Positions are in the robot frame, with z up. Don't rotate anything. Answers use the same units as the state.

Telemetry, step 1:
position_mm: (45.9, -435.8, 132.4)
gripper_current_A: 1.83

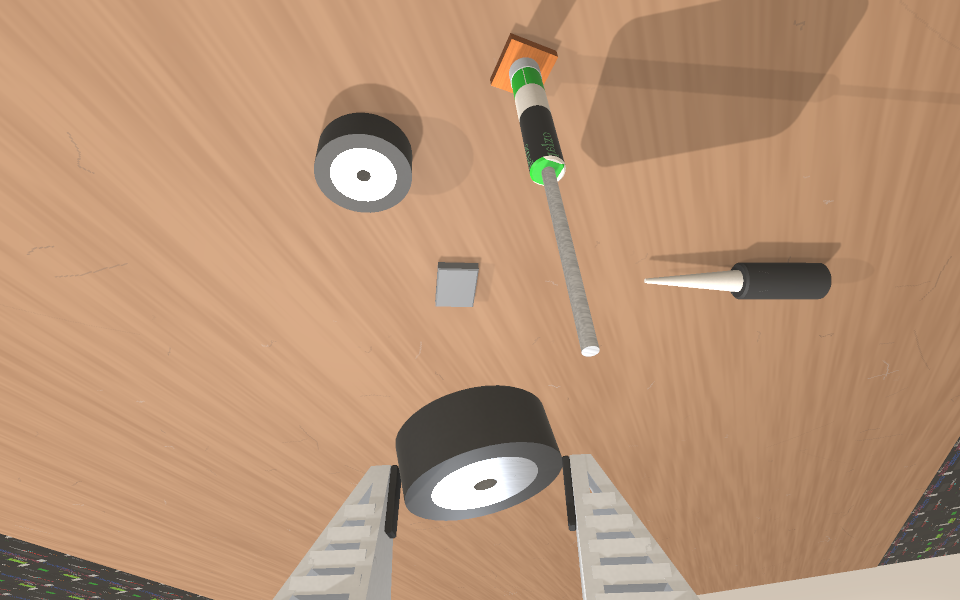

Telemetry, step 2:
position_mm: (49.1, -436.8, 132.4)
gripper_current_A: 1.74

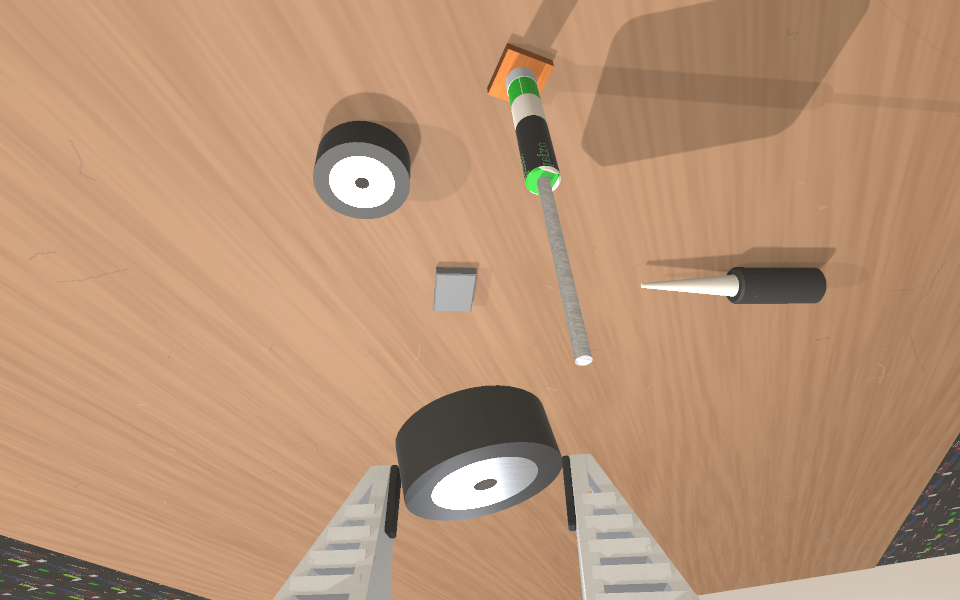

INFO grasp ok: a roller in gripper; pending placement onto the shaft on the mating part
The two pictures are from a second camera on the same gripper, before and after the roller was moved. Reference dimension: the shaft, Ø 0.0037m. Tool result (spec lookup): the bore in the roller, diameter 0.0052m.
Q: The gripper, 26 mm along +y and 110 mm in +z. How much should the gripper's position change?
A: (0.0, 26.0, 110.0)
